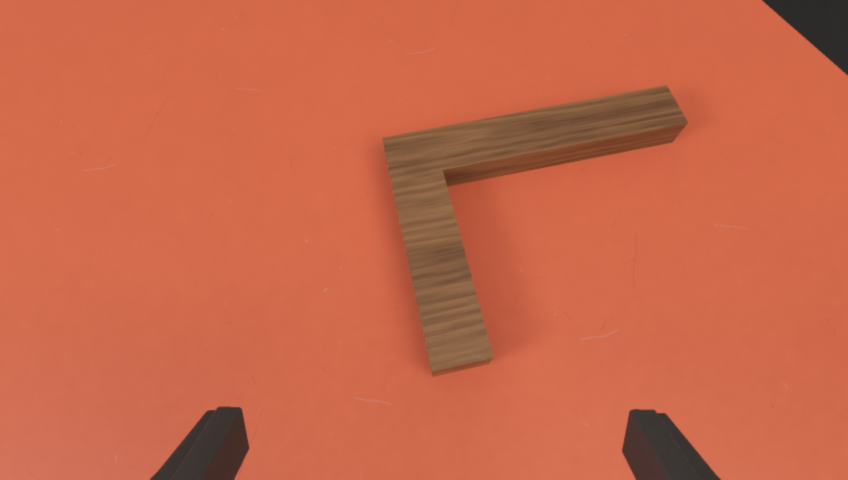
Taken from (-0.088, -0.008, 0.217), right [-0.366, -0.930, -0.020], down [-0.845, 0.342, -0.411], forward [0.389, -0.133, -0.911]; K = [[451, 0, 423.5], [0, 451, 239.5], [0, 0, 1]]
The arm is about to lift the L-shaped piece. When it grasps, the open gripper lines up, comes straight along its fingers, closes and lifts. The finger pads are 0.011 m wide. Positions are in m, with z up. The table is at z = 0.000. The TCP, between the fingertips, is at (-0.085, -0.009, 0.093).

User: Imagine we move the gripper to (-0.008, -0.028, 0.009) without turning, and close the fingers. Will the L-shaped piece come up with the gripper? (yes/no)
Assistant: yes

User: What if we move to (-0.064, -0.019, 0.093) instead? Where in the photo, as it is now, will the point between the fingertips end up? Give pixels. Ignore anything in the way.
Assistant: (438, 340)

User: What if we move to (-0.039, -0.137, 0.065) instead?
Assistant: (694, 181)
